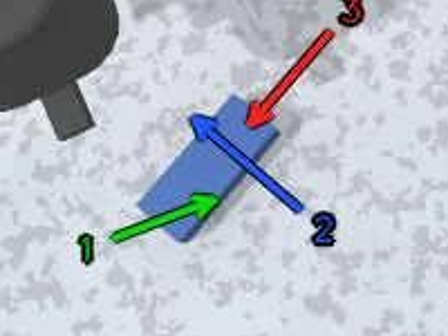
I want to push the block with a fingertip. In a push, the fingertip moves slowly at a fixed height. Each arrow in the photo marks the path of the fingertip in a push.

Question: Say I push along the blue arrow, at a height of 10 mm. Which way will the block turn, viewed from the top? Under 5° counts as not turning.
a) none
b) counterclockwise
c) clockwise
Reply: b
